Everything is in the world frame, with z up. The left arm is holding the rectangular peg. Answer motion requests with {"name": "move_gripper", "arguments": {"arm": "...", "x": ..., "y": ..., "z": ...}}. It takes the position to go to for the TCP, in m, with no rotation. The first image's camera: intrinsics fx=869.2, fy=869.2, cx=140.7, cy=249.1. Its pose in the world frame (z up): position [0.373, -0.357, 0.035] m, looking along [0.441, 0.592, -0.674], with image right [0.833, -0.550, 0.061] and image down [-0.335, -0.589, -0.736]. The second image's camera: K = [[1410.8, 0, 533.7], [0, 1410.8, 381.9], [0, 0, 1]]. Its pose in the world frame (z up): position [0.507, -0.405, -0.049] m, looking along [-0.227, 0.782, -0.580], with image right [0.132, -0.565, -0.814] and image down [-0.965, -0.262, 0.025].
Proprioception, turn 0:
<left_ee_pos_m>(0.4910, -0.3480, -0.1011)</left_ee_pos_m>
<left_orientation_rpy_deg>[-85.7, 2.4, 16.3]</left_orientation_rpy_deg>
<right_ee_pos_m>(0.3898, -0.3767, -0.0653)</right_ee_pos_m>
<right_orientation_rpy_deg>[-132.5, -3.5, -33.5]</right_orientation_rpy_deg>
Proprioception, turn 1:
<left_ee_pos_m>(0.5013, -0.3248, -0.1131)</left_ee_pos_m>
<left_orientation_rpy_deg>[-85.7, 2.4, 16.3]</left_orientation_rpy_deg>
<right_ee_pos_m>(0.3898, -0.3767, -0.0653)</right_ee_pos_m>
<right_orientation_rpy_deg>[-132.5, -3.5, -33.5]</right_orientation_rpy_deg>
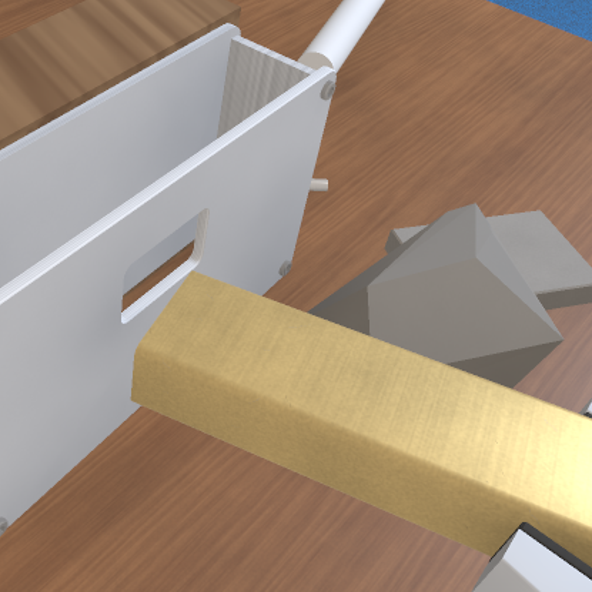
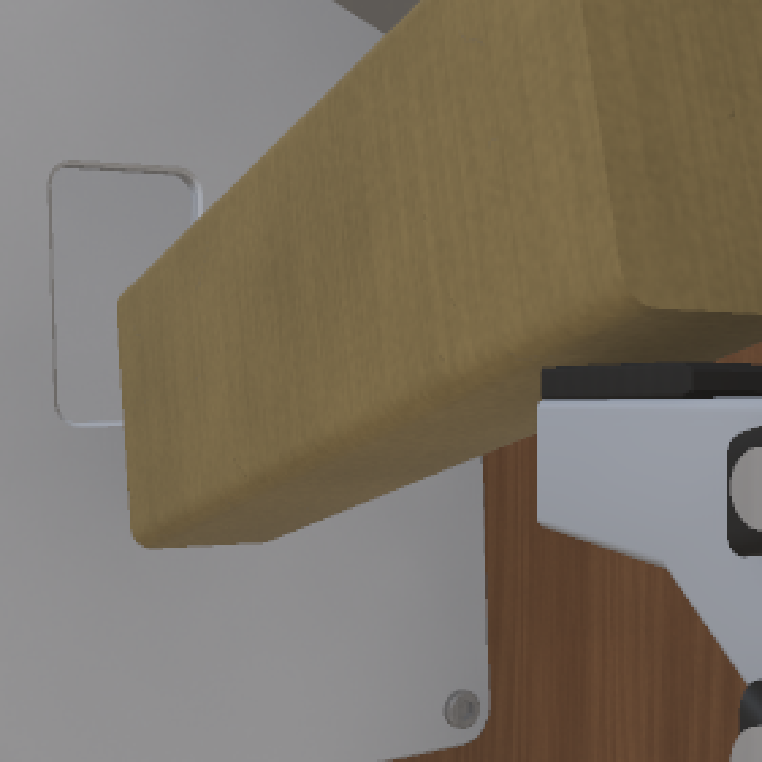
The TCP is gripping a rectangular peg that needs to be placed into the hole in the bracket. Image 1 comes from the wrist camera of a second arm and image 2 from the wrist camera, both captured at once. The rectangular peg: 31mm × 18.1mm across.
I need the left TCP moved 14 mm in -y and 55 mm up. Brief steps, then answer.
Now at (0.5013, -0.3248, -0.1131)
Move by (0.0000, -0.0140, 0.0550)
x: 0.5013 + 0.0000 = 0.5013
y: -0.3248 - 0.0140 = -0.3388
z: -0.1131 + 0.0550 = -0.0581
Answer: {"name": "move_gripper", "arguments": {"arm": "left", "x": 0.5013, "y": -0.3388, "z": -0.0581}}

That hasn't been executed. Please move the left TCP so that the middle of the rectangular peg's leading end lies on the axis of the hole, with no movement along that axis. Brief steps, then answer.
Now at (0.5013, -0.3248, -0.1131)
Move by (0.0147, 0.0043, 0.0036)
x: 0.5013 + 0.0147 = 0.5160
y: -0.3248 + 0.0043 = -0.3205
z: -0.1131 + 0.0036 = -0.1095
Answer: {"name": "move_gripper", "arguments": {"arm": "left", "x": 0.5160, "y": -0.3205, "z": -0.1095}}

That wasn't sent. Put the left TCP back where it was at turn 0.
{"name": "move_gripper", "arguments": {"arm": "left", "x": 0.4910, "y": -0.3480, "z": -0.1011}}
